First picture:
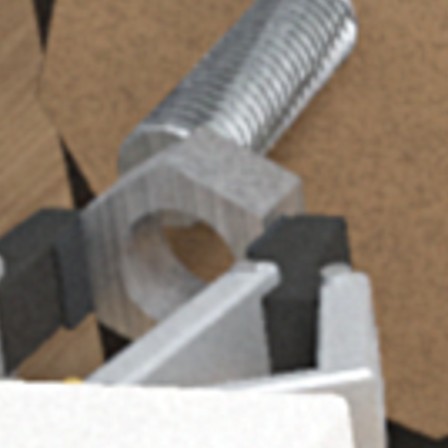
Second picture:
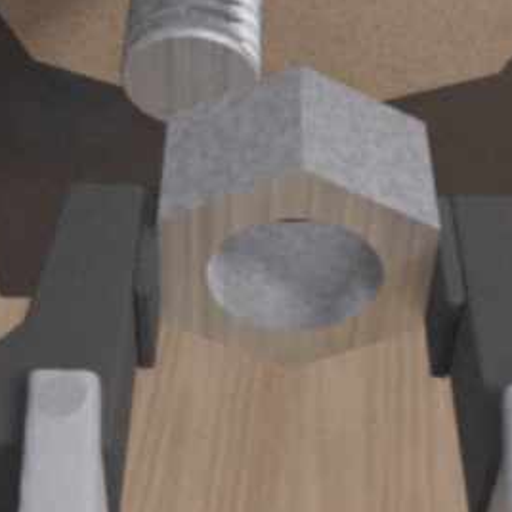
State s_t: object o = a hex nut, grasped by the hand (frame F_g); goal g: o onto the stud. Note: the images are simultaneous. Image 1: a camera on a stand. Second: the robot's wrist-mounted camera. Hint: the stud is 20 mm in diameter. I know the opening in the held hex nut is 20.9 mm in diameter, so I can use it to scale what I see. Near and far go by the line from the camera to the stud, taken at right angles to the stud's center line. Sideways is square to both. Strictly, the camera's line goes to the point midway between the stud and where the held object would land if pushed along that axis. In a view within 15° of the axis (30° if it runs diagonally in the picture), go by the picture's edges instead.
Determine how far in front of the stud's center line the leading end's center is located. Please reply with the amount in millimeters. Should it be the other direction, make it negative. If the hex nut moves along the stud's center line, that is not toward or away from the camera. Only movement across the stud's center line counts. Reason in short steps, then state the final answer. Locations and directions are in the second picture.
The second picture: leading end at [293, 168], stud at [190, 82]
The first picture: leading end at [220, 228], stud at [167, 178]
Let g be the gap along the axis, d the offset away from the second picture's camera, and s the offset to the right in the second picture
s ≈ 14.1 mm
In the second picture it looks 10.0 mm out along the axis: 0.74 g + 0.67 d - 0.04 s = 10.0
In the first picture it looks 12.0 mm across the axis (right is positive): 0.72 d + 0.69 s = 12.0
Solving: g = 11.4 mm, d = 3.2 mm
Answer: -3.2
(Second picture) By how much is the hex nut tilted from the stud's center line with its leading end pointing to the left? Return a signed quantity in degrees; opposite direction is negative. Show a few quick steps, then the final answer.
Leading end at [293, 168]
10 mm back along its center line: [294, 230]
If it were straight, that would be at [293, 234]
The difference has a component of 0.1 px to the right
At about 8.11 px/mm, that's 0.1 / 8.11 = 0.0 mm
Its back end leans asin(0.0 / 10) = 0° that way
Answer: 0
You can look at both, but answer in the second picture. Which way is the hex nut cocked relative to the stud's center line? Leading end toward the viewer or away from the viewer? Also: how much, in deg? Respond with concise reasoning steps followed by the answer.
If it were straight, the hex nut would be seen about 52° from end-on
It's seen about 47° from end-on
Its back end leans 52 - 47 = 5° toward the viewer, so its leading end points away from the viewer
Answer: 5° away
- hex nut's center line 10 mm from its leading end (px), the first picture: [195, 252]
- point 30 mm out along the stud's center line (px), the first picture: [93, 261]
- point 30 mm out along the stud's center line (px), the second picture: [174, 276]
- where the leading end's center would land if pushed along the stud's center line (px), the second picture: [292, 101]
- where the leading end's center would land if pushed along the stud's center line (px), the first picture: [246, 197]
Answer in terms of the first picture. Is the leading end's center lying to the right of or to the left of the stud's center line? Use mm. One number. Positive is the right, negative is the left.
+12.1
